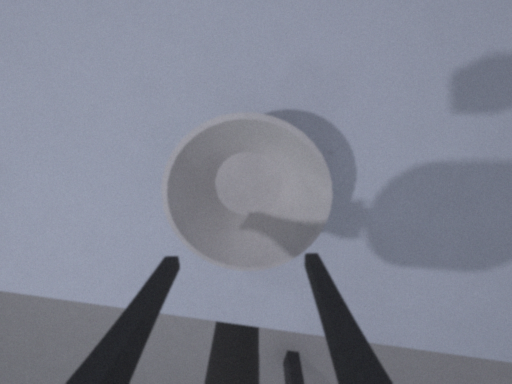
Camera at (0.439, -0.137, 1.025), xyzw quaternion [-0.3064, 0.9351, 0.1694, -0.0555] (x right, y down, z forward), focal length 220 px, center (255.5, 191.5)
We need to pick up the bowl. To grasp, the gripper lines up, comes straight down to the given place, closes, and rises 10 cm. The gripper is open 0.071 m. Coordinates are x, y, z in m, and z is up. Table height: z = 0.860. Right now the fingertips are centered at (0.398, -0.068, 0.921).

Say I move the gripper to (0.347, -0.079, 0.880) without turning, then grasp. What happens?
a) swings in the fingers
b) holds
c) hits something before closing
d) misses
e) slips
c

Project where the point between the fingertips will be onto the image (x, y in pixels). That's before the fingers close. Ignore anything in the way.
(306, 248)
